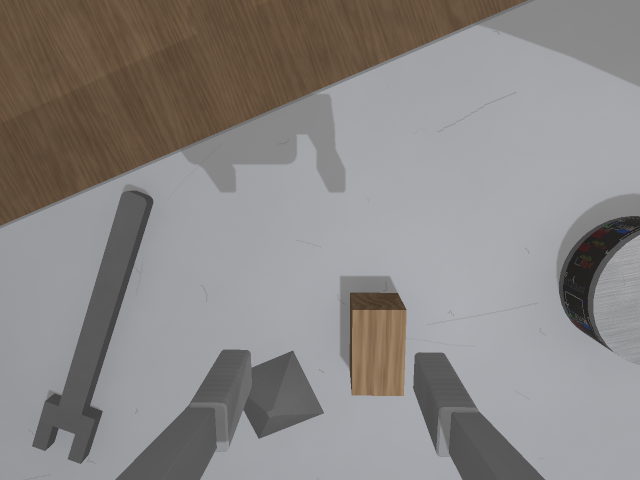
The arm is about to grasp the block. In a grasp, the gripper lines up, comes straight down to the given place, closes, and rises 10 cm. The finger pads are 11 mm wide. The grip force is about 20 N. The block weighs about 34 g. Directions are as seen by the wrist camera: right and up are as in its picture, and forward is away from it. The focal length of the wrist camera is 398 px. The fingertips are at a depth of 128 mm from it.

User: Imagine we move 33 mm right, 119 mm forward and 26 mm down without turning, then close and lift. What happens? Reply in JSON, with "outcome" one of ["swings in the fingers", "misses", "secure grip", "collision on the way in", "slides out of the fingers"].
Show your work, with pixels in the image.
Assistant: Open fingertips: (336, 348) and (421, 349)
Their height above the table: 24 mm
Way in: clear.
The fingers overlap it by 9 mm from their tips.
Width at the pads: 31 mm
Once gripped, the pads press on it head-on.
Weight: about 34 g
Center of mass: (375, 342), 1 mm horizontally from the middle of where it's gripped
The pads can hold that.
Answer: {"outcome": "secure grip"}

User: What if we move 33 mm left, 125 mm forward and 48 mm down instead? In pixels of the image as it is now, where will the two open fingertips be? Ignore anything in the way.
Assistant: (233, 381) and (314, 382)

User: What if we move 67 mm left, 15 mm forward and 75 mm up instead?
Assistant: (73, 148) and (216, 148)

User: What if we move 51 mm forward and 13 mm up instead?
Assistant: (271, 303) and (386, 304)

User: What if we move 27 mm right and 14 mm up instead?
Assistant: (335, 325) and (498, 326)

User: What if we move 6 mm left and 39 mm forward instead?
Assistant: (252, 339) and (376, 340)

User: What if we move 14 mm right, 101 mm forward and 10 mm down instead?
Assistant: (305, 329) and (395, 330)

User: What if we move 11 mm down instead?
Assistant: (251, 402) and (413, 405)
